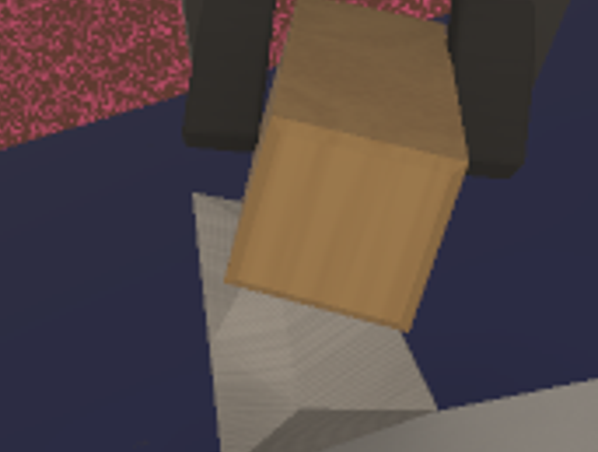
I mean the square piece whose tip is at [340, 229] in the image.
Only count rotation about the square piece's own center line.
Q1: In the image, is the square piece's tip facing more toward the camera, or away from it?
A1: toward
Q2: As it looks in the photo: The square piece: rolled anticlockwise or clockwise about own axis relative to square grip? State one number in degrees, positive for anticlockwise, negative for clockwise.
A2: -8
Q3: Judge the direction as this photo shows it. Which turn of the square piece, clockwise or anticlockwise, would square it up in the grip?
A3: anticlockwise
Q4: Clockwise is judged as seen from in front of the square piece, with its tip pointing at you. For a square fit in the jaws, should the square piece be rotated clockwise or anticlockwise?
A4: anticlockwise
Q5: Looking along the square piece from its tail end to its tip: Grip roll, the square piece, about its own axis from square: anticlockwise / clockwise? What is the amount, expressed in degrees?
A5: 8 degrees anticlockwise
